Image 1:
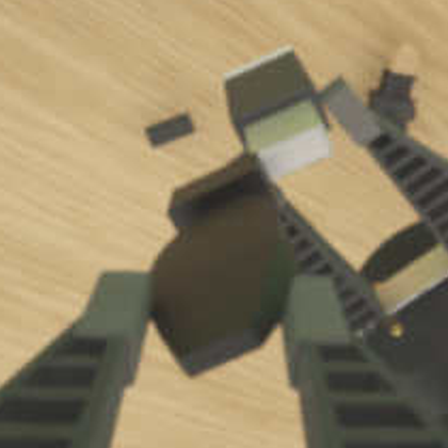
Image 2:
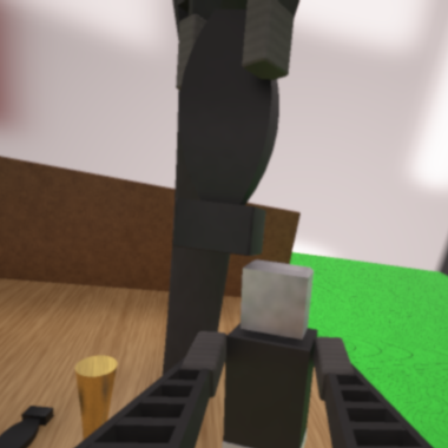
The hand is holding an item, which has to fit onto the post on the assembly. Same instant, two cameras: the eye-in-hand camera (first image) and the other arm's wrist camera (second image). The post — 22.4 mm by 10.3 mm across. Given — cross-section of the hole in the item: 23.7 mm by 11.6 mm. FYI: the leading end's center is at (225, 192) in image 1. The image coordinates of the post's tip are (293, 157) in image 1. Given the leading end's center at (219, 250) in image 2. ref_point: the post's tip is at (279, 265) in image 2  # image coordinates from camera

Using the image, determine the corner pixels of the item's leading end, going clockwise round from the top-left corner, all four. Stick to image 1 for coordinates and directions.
(170, 190), (256, 149), (278, 194), (195, 233)
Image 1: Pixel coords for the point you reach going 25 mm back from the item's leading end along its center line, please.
(223, 228)
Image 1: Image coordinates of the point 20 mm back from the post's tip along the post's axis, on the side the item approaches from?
(305, 188)
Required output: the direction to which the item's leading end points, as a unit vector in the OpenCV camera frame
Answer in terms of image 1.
[-0.06, -0.34, 0.94]
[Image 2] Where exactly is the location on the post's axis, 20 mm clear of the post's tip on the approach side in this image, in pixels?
(284, 206)
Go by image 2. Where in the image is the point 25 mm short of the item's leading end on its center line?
(225, 177)
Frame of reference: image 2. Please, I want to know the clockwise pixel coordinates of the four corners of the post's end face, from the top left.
(248, 264), (256, 259), (309, 267), (305, 272)
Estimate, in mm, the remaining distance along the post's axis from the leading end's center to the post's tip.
2.5 mm
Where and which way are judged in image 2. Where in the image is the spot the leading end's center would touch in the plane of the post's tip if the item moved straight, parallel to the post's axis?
(219, 257)
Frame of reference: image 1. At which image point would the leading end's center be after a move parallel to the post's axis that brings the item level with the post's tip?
(224, 188)
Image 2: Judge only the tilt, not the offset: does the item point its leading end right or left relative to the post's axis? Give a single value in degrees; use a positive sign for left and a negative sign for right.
2
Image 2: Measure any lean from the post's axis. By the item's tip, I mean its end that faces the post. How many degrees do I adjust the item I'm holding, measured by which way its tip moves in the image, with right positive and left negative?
2°
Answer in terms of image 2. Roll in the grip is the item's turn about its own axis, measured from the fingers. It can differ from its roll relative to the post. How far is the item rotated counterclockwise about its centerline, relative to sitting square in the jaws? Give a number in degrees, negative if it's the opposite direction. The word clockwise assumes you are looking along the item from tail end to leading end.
29
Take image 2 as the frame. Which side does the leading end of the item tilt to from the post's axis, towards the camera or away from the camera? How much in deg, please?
7° towards
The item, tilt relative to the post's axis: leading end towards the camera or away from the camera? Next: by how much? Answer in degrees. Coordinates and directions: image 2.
7° towards
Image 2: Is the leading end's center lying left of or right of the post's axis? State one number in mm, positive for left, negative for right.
20.8
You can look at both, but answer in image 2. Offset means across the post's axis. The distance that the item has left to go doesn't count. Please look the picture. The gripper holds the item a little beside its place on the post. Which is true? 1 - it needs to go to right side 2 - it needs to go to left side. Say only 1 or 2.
1
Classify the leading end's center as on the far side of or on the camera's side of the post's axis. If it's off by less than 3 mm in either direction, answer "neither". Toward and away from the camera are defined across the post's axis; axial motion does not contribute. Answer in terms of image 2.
far side
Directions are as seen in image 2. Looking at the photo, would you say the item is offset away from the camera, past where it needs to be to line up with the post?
Yes
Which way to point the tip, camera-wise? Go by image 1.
Toward the camera.
